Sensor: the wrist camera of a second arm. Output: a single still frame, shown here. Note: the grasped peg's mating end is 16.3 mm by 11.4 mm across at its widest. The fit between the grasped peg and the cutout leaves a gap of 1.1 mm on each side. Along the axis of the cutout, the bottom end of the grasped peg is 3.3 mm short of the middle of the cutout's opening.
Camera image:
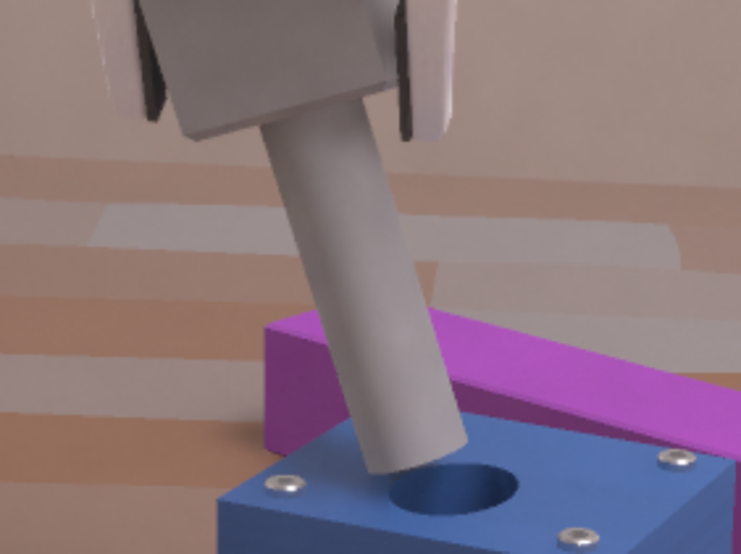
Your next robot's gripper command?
Swing the grasped peg's rear end 18° right and 12° toward the camera, pivoting on its tip. Twist it 17° clockwise, as seen from its rear end. Move the grasped peg 4.1 mm right and 1.5 mm toward the camera. Then slide it straight in.
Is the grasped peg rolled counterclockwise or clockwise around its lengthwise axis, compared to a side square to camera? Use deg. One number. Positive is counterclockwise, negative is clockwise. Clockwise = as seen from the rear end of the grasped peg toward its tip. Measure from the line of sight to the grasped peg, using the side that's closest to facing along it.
-13
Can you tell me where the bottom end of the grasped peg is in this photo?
(418, 456)
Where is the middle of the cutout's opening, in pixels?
(454, 488)
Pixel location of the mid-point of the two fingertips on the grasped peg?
(283, 120)
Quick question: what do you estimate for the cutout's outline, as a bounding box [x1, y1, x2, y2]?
[388, 463, 518, 515]
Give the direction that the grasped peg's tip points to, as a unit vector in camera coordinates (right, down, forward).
[0.25, 0.94, 0.23]
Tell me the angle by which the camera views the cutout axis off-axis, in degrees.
70
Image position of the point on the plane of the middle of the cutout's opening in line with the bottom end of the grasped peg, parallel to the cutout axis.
(418, 483)
